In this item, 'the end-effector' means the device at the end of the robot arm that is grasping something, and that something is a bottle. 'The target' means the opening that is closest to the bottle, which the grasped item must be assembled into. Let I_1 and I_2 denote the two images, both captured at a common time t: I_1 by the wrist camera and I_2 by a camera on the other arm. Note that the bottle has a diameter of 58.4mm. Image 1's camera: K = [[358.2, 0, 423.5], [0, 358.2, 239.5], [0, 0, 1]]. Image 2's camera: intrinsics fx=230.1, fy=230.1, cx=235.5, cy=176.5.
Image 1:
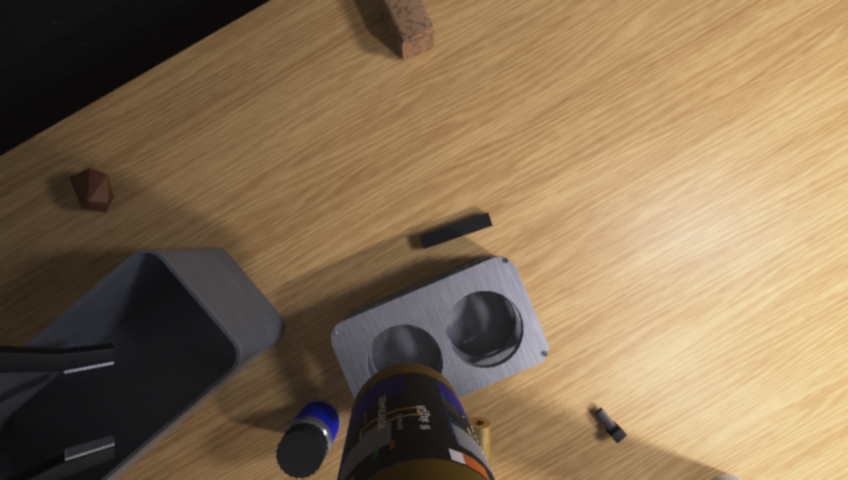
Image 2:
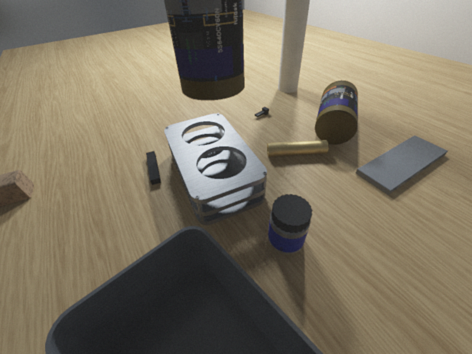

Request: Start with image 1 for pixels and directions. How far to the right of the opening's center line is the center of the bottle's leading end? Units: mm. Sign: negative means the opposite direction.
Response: +5.4
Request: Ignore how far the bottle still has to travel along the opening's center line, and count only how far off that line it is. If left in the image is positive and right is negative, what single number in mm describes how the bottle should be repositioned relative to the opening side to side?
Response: +5.4 mm
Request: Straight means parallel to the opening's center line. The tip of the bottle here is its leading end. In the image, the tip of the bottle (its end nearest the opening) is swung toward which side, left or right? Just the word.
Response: left
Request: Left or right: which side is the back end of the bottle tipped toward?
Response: Right
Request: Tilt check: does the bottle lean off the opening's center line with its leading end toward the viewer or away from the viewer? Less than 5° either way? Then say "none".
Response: none
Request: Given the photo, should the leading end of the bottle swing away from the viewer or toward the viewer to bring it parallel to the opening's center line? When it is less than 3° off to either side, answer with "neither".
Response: neither
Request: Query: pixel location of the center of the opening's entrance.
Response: (404, 363)
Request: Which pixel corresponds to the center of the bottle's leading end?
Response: (406, 416)
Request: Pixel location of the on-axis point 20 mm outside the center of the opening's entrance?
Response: (402, 372)
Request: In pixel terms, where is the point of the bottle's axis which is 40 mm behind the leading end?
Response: (411, 462)
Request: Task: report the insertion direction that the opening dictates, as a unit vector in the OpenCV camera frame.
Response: [0.00, 0.00, 1.00]
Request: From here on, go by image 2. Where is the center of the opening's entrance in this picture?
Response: (221, 161)
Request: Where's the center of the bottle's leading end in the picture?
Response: (213, 89)
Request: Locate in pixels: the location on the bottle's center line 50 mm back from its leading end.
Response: (206, 26)
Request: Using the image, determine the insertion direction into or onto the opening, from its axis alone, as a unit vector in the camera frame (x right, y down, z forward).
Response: [0.04, 0.71, 0.71]
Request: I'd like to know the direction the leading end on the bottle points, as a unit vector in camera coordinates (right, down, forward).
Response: [0.05, 0.78, 0.63]
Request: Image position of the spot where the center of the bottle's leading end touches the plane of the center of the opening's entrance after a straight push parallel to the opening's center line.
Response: (221, 158)
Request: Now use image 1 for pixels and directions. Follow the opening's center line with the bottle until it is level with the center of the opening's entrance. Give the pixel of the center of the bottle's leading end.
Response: (411, 362)
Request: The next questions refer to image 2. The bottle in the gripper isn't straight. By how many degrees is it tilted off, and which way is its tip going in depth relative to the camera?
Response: 5.9°, tip toward the camera
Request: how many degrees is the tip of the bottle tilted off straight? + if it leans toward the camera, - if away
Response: +5.9°
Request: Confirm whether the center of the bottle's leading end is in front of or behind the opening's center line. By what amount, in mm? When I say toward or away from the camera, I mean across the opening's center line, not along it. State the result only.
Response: Behind, 5.5 mm
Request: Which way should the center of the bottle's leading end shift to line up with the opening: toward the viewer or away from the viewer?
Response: Toward
